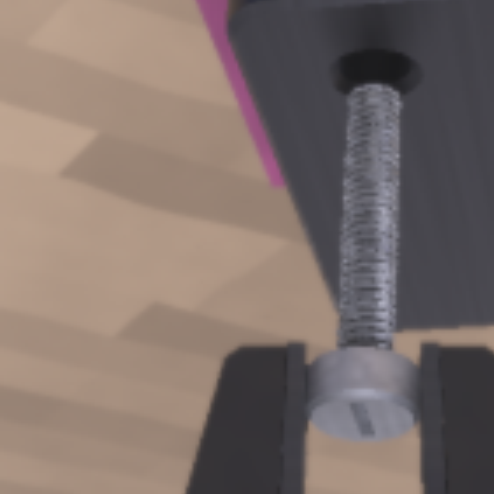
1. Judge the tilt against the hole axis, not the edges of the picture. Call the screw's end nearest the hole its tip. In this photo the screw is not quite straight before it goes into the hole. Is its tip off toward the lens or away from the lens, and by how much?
Away from the lens, 3.5°
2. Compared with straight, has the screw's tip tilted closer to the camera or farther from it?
Farther from the camera.
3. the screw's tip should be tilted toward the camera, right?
yes
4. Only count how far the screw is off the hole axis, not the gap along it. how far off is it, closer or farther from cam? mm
farther, 1.3 mm
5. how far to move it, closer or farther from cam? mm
closer, 1.3 mm
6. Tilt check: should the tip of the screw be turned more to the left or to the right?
left
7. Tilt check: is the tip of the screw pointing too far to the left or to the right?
right
